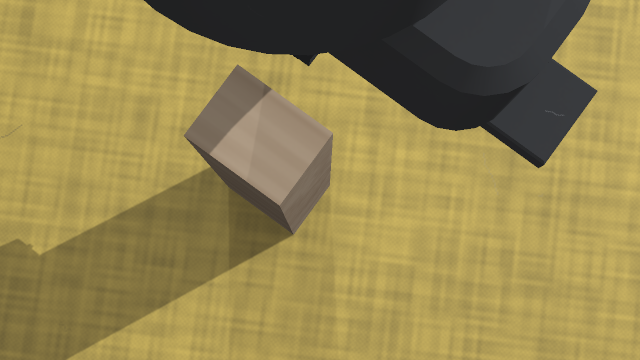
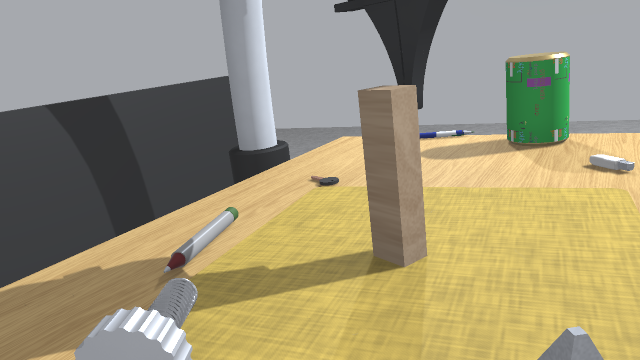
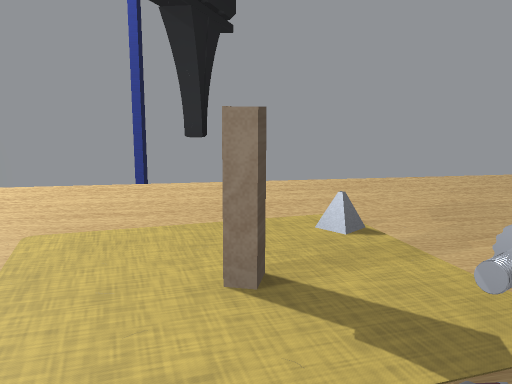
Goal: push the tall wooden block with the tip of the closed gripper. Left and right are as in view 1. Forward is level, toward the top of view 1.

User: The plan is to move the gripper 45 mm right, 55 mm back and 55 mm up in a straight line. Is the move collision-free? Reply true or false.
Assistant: true
